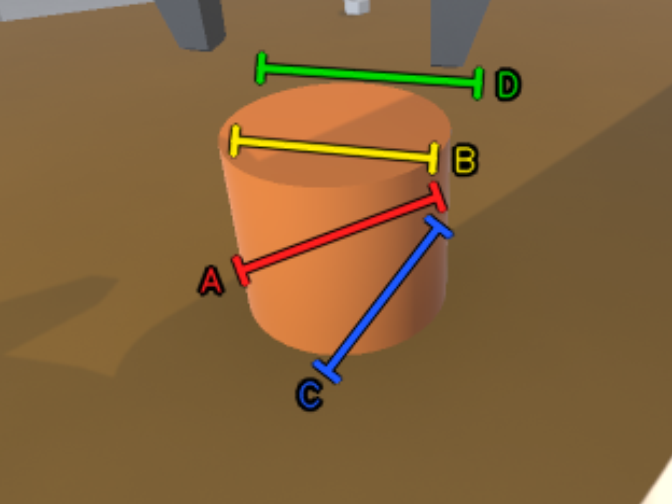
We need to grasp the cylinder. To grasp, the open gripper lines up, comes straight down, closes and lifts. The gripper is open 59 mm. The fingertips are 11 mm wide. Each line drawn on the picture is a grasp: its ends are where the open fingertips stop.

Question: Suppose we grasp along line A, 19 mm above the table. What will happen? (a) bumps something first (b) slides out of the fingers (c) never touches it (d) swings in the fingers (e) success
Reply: e
